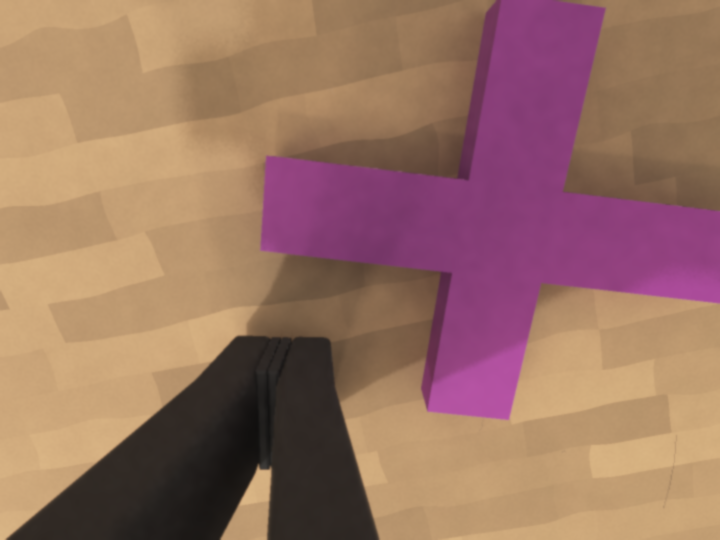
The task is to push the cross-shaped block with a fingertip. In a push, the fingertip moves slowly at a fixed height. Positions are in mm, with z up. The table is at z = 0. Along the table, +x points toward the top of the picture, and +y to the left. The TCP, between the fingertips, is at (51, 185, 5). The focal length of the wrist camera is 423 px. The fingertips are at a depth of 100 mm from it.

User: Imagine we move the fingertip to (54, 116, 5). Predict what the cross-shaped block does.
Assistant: It slides, and turns counterclockwise by about 45° (seen from above).
